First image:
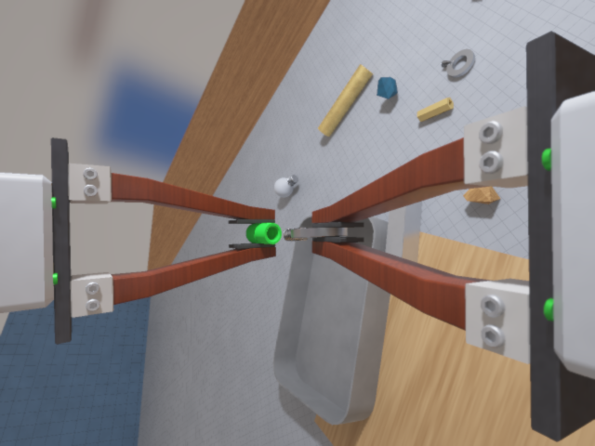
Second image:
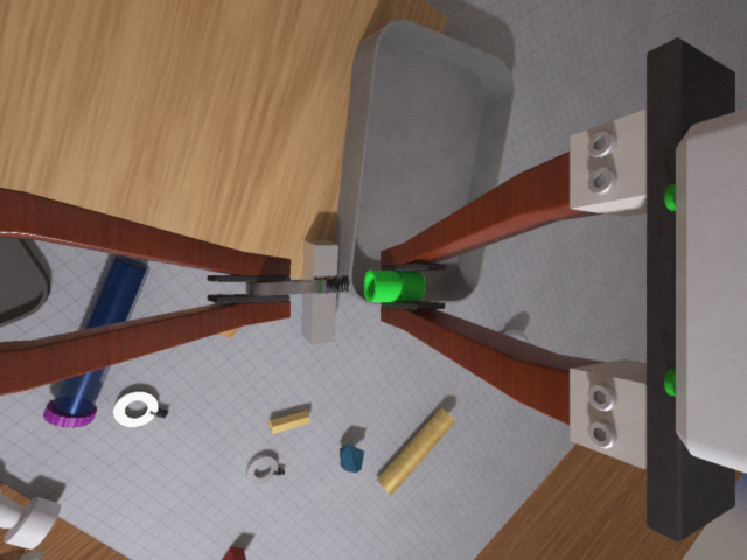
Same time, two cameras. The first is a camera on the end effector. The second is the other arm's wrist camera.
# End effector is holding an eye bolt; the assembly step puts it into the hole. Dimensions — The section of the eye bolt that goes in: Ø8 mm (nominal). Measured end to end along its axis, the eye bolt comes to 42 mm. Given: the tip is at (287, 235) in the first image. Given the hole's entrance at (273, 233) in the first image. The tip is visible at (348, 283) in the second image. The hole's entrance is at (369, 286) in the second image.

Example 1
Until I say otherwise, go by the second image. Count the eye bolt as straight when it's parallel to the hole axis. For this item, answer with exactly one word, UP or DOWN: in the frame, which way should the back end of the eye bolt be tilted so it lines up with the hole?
UP
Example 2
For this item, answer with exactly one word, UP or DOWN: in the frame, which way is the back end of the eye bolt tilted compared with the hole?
DOWN
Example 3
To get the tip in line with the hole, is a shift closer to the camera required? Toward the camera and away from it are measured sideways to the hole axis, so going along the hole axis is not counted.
yes
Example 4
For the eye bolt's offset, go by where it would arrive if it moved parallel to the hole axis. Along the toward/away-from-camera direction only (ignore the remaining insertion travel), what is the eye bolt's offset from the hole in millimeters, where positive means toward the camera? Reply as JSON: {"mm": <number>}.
{"mm": -5.2}
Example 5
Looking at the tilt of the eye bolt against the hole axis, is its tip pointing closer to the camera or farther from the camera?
closer
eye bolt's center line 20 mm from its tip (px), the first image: (311, 233)
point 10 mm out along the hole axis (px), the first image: (282, 233)
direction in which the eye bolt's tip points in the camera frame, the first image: [-0.74, 0.06, 0.67]
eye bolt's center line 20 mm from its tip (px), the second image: (301, 286)
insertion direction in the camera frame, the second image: [0.91, 0.00, 0.41]
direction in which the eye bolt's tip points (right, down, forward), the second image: [0.96, -0.05, 0.28]
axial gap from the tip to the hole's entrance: 7.8 mm
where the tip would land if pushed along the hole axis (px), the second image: (365, 283)
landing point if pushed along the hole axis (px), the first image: (279, 234)
